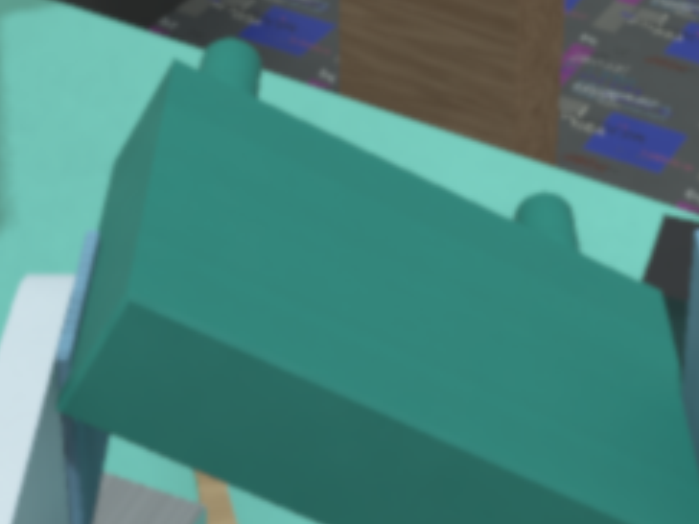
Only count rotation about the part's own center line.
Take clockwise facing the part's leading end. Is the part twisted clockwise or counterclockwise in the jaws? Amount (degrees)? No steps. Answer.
Counterclockwise, 29°
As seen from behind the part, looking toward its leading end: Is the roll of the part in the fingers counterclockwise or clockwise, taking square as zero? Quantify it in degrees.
Clockwise, 29°
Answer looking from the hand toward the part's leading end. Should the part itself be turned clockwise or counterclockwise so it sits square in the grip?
Counterclockwise
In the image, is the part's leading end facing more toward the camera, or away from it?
Away
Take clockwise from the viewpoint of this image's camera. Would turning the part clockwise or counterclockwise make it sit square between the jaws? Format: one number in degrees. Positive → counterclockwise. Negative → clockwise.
29
